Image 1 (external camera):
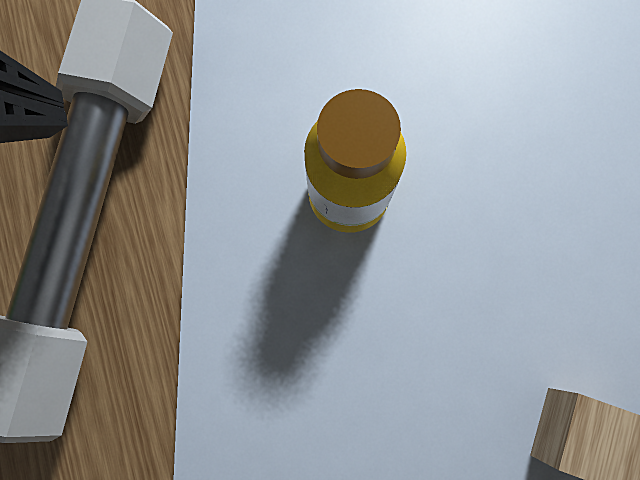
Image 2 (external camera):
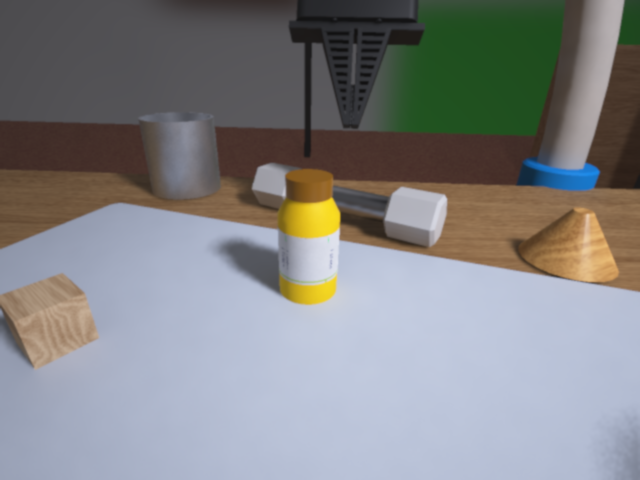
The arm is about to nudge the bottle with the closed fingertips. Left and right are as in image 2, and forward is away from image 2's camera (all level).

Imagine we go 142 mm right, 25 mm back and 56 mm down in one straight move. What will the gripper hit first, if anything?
Nothing
